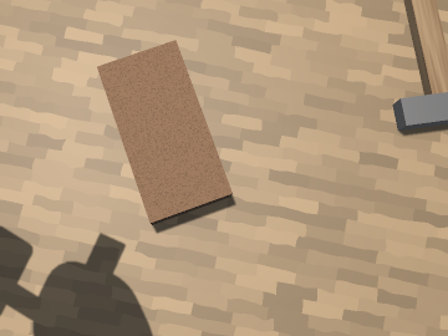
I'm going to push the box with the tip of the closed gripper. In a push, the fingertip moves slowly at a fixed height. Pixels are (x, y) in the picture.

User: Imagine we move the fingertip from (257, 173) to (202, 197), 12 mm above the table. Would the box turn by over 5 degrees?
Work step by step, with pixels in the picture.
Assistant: In the picture, it goes mostly left.
The center of mass is at (164, 132).
The push's line passes below the center of mass.
Pushing left, below the center of mass, turns it clockwise.
Answer: Yes.
